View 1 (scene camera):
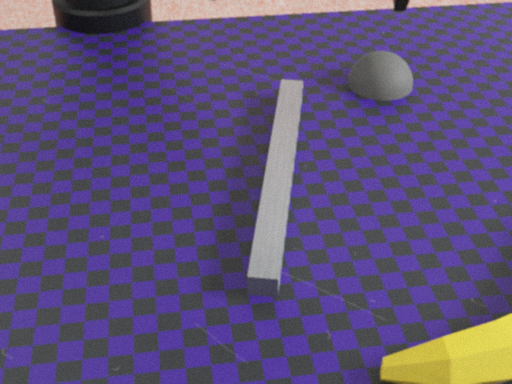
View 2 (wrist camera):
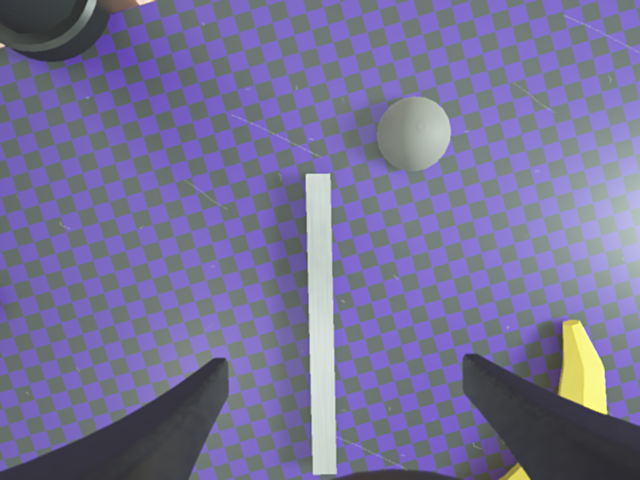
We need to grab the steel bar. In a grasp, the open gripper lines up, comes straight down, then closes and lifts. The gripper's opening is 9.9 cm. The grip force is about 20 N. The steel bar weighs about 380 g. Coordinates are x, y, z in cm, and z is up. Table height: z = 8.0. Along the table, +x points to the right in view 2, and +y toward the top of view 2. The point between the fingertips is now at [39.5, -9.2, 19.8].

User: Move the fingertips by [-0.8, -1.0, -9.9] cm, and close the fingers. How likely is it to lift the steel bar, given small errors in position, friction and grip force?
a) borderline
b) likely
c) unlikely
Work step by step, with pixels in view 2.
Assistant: Open fingertips: [252, 329] and [396, 327]
Their height above the table: 1.9 cm
Way in: clear.
Between the pads: nothing. They close 0.5 cm short of it.
Answer: c

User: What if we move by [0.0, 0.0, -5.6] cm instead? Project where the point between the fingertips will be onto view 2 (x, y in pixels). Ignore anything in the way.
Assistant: [338, 334]

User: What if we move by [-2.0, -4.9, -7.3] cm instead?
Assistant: [305, 402]

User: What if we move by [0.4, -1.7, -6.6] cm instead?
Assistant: [343, 356]

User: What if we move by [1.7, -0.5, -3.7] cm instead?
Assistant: [373, 354]

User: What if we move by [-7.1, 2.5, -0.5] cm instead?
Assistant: [181, 313]

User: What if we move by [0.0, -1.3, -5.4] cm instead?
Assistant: [338, 358]

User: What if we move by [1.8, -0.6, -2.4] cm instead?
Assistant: [378, 366]
